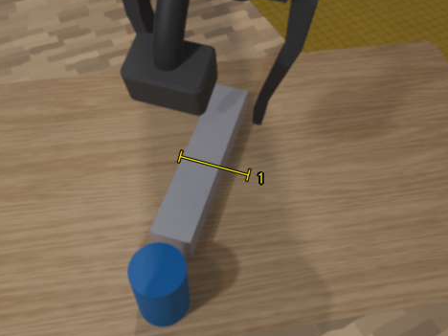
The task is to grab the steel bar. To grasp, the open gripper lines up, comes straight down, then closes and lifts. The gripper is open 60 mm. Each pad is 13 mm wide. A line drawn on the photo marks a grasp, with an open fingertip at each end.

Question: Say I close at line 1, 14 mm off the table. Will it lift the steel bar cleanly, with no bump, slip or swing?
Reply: Yes
